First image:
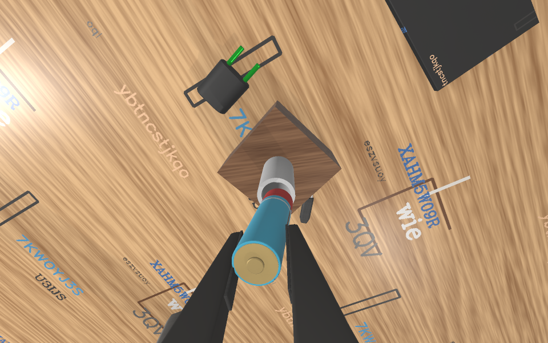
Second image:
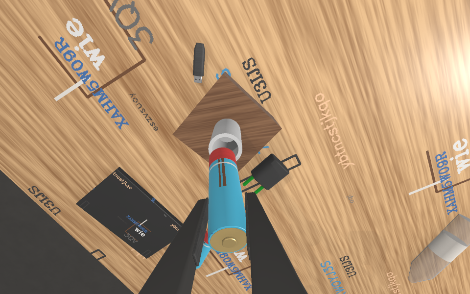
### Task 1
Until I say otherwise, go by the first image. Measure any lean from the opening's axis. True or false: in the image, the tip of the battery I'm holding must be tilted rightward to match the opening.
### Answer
False
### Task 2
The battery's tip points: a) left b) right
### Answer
b
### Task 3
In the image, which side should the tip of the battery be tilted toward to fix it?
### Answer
Left
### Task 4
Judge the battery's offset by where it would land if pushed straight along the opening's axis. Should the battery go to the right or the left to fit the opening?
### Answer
It should go to the left.
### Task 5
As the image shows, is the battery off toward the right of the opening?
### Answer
Yes
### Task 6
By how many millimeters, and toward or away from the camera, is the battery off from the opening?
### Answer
1.8 mm toward the camera.
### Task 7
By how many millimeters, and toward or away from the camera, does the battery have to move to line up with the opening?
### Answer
1.8 mm away from the camera.
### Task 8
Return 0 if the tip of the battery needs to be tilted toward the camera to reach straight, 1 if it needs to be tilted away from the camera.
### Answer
0
